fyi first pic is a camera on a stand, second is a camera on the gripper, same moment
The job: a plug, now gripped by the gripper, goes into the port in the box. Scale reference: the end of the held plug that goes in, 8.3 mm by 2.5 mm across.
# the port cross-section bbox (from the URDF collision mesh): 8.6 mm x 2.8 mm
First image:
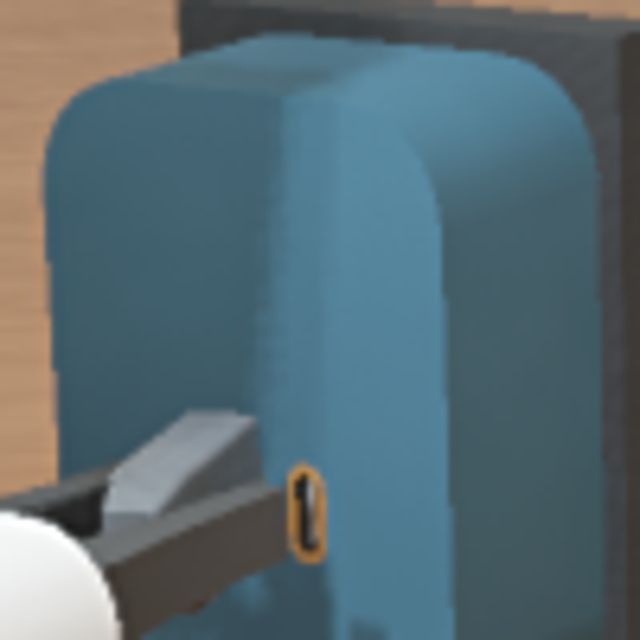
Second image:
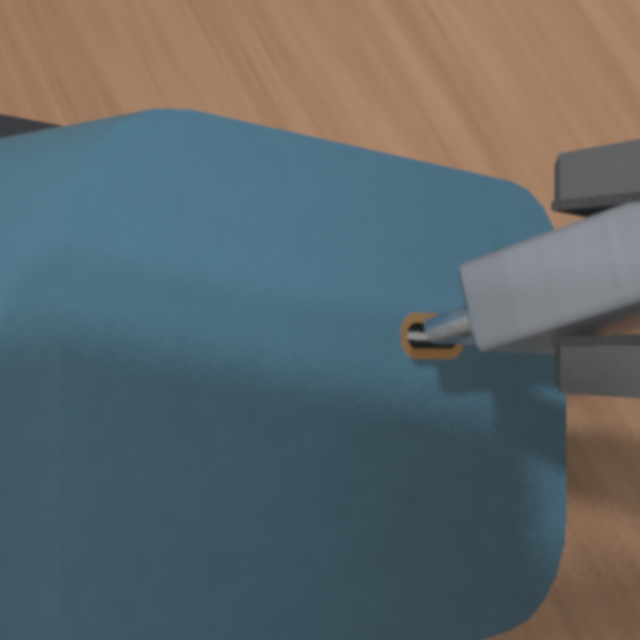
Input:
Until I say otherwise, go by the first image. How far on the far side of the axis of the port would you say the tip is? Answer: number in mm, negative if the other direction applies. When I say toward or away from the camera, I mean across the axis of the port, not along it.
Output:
-3.3
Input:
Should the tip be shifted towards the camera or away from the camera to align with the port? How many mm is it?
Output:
away, 3.3 mm
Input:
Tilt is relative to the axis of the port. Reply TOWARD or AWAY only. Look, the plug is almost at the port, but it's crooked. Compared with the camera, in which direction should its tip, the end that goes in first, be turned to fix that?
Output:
TOWARD
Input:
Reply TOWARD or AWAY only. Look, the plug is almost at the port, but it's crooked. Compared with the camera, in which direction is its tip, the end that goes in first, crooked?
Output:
AWAY
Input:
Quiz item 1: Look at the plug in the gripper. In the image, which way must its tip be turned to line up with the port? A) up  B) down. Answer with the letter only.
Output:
B
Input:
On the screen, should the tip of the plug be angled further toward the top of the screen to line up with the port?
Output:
No
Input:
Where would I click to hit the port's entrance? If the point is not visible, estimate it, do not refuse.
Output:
x=307, y=514
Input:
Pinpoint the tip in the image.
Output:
x=256, y=459
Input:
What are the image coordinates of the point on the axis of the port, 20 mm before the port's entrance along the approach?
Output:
x=186, y=561
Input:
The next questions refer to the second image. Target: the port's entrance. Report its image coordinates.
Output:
x=432, y=336
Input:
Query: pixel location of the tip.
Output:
x=447, y=332
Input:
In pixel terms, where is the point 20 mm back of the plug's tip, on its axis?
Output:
x=626, y=272
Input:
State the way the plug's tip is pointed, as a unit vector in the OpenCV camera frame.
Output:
[-0.84, 0.26, 0.47]
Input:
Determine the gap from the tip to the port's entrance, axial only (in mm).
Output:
8.2 mm
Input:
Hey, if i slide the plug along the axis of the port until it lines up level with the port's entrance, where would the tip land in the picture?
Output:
x=383, y=333
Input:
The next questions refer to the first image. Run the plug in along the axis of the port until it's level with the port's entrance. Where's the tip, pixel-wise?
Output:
x=305, y=441
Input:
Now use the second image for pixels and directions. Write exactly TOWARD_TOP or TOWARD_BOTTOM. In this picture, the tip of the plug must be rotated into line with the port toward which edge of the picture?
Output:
TOWARD_TOP
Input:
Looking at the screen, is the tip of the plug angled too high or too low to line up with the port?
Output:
Too low
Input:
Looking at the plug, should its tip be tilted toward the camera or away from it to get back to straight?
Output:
away
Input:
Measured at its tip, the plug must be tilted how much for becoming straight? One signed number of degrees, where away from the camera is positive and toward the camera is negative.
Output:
+5°
